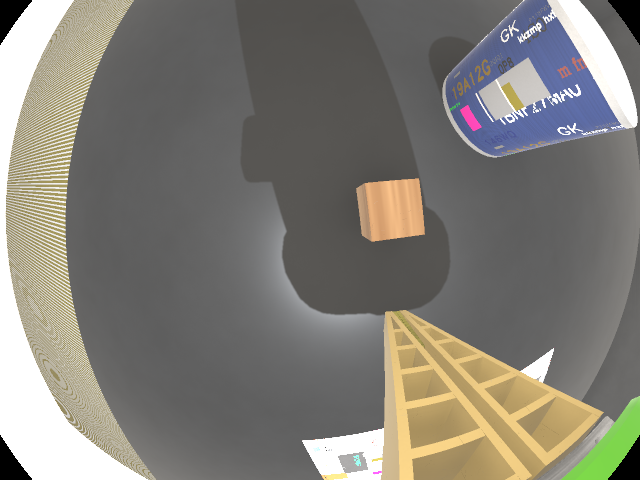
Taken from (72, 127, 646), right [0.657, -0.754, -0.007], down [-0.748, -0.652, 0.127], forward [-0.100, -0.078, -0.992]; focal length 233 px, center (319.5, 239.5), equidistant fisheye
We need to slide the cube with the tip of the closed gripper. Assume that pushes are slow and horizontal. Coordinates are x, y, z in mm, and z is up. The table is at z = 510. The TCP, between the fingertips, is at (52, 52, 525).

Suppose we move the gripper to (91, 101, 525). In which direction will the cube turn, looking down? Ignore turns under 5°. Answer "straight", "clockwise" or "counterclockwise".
clockwise

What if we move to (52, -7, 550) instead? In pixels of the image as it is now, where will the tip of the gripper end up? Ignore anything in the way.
(461, 382)

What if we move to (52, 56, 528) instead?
(392, 319)

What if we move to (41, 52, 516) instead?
(378, 326)

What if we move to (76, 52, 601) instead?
(506, 365)
